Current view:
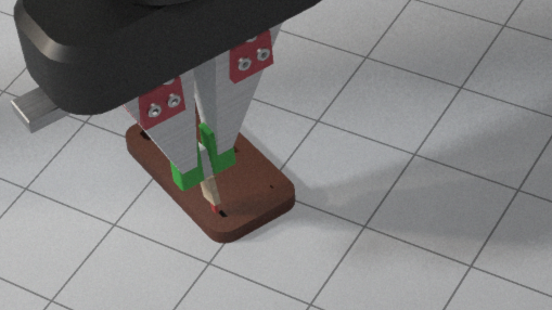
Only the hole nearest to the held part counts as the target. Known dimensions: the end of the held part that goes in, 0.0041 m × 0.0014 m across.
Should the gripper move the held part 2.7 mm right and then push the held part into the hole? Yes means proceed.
No. Swing the held part's upper end 7 degrees right and 11 degrees towards the camera, pivoting on its lower end. Then make that move, and slide it straight in.
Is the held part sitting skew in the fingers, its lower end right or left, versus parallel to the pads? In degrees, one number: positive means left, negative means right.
+1
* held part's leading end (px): (215, 211)
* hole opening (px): (222, 214)
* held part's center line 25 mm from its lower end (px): (201, 159)
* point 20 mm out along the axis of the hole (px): (218, 178)
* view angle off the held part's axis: 55 degrees
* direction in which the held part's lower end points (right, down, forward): [0.24, 0.82, 0.51]
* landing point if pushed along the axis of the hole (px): (215, 214)
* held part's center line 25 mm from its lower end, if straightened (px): (210, 166)
